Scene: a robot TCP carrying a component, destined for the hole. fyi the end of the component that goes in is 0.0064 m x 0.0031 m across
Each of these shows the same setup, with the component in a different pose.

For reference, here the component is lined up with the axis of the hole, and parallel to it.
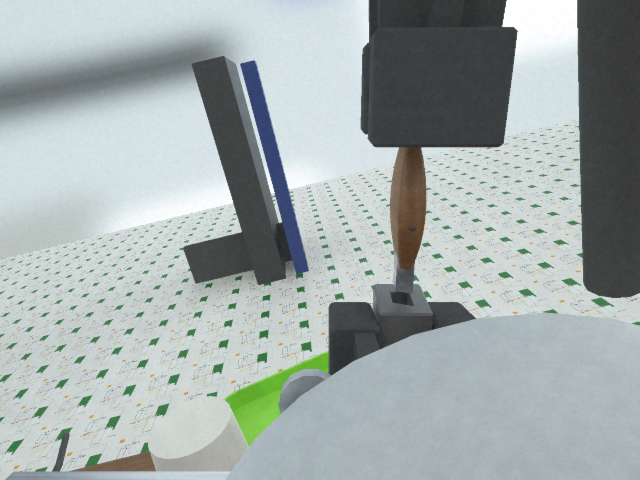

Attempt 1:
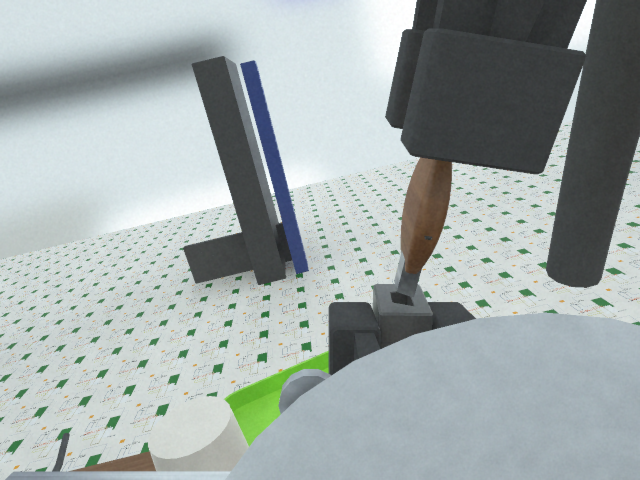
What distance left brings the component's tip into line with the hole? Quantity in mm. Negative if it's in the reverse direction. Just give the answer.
0
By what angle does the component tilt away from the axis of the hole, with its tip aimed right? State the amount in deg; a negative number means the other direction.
-10
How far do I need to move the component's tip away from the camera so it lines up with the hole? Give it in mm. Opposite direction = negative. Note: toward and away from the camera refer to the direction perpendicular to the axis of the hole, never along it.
1
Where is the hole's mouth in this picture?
(401, 297)
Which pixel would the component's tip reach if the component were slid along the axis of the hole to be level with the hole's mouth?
(402, 300)
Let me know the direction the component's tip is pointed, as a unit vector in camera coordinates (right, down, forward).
[-0.14, 0.89, 0.43]
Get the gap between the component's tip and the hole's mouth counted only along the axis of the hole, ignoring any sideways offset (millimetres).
3 mm

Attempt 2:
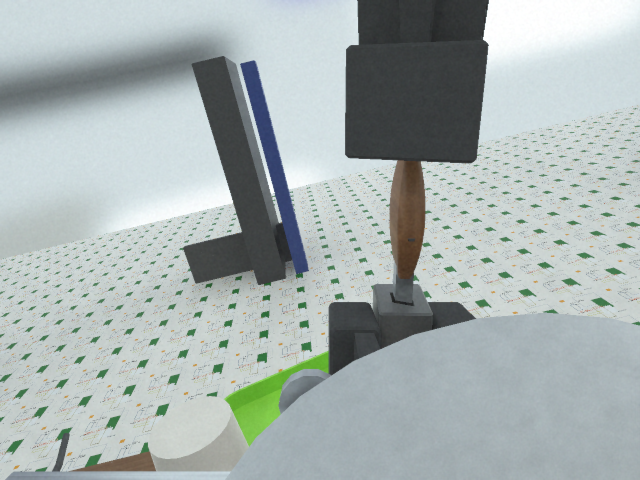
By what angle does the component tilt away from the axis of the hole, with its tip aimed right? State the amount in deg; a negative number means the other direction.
0
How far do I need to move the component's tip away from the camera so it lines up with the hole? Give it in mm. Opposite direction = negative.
0
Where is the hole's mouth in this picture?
(401, 297)
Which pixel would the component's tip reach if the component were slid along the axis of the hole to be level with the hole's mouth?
(401, 297)
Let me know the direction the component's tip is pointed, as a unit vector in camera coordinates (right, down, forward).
[0.01, 0.95, 0.32]
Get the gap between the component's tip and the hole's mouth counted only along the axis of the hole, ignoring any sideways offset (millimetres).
0 mm

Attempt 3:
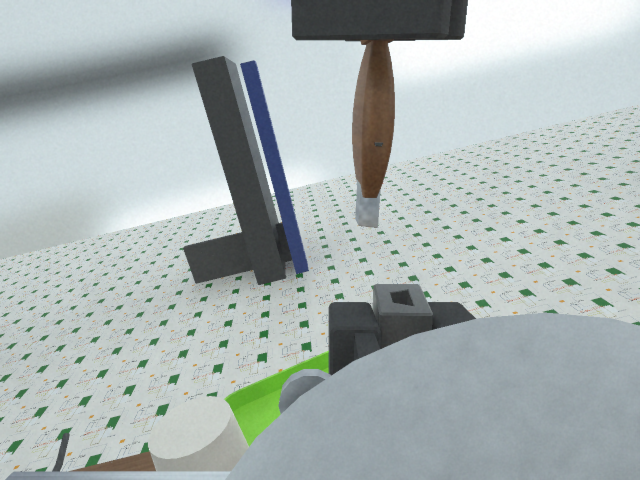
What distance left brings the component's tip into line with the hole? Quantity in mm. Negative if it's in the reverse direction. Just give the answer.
-7
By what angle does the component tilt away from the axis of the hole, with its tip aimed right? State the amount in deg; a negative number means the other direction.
-2
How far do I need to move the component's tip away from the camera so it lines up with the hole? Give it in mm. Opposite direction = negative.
8
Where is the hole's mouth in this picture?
(401, 297)
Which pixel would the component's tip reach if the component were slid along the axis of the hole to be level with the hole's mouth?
(362, 313)
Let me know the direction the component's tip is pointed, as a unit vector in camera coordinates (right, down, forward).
[-0.03, 0.95, 0.32]
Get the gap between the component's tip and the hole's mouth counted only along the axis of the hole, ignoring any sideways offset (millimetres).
17 mm
